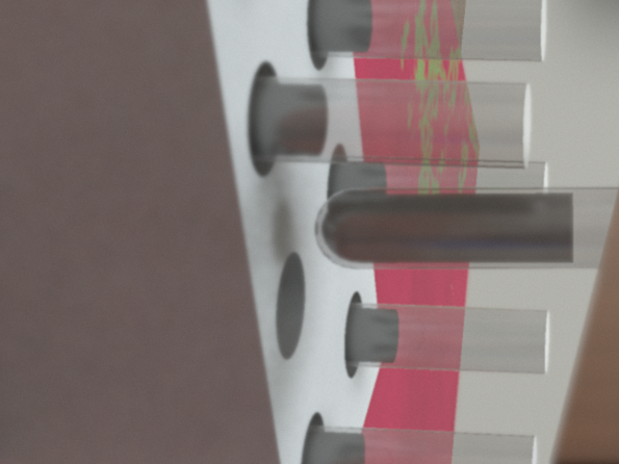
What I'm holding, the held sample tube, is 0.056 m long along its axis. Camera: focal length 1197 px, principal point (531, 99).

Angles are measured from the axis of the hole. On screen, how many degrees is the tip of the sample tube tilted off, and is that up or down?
2°, down

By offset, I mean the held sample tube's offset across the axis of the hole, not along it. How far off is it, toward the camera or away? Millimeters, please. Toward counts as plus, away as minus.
+7.2 mm

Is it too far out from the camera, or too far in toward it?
Too far in toward the camera, 7.2 mm.

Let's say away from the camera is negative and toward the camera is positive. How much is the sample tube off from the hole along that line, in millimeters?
+7.2 mm

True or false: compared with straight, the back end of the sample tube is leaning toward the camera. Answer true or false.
false

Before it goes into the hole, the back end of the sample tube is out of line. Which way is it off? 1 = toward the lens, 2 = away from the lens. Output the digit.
2

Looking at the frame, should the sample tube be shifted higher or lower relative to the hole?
Lower
